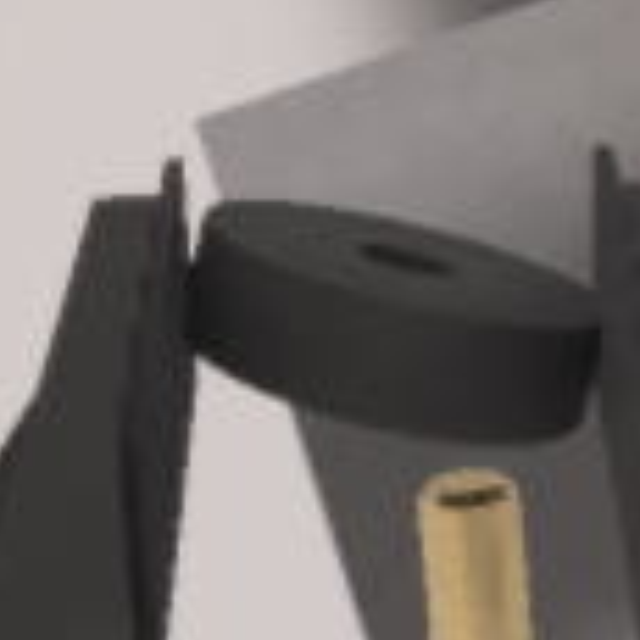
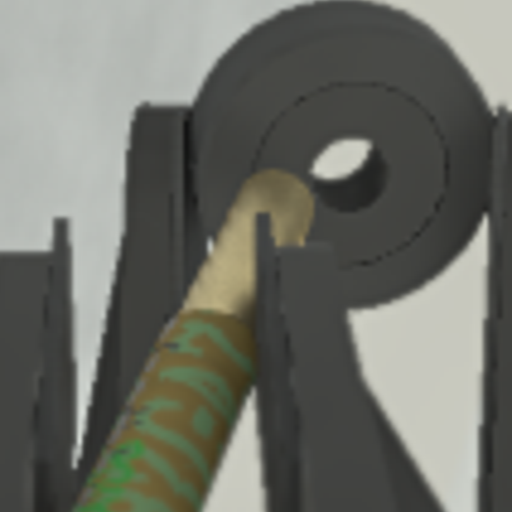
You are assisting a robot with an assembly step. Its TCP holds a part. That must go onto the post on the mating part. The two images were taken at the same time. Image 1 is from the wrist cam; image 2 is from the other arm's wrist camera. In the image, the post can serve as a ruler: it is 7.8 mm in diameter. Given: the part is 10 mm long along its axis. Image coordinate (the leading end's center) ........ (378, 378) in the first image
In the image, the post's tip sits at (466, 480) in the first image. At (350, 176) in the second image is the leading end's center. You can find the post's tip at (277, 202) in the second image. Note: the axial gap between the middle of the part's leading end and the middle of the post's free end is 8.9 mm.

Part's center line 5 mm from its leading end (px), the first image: (393, 316)
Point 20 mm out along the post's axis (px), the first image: (442, 227)
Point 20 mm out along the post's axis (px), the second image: (309, 130)
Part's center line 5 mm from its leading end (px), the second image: (341, 158)
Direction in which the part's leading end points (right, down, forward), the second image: [0.11, 0.47, -0.88]
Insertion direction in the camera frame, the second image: [-0.22, 0.47, -0.85]
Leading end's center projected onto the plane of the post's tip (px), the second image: (337, 210)
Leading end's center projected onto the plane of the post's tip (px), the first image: (389, 489)

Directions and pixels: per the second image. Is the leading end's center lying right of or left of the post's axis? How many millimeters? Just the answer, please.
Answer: Right, 5.8 mm

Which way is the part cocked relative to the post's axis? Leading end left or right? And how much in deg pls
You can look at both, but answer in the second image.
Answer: Right, 18.1 degrees

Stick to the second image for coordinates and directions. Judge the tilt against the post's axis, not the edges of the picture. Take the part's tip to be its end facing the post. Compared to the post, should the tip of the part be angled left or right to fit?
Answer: Left.

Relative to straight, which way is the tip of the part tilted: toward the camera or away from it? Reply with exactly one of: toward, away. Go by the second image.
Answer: toward

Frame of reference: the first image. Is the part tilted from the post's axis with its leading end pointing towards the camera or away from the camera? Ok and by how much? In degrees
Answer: Away, 0.2 degrees

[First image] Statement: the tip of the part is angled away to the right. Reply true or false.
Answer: false
